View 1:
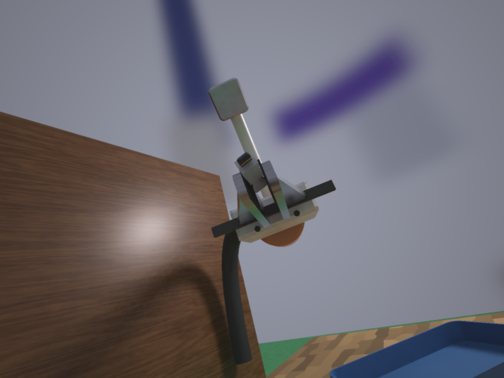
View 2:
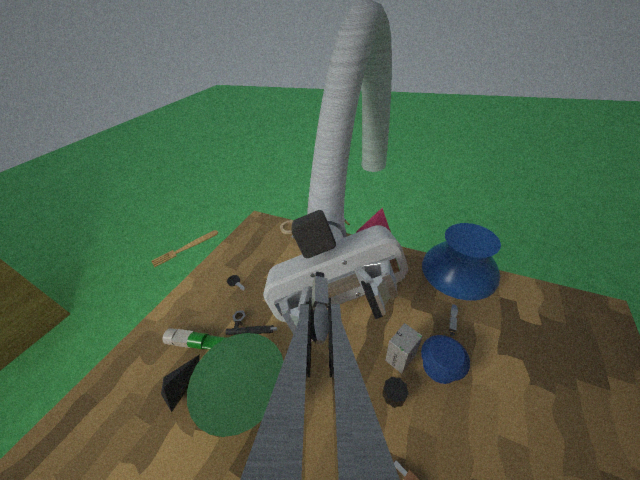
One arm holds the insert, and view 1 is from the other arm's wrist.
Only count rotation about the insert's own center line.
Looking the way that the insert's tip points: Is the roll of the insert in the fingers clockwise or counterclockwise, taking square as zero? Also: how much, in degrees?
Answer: Clockwise, 17 degrees
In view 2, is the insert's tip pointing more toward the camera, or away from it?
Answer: Away
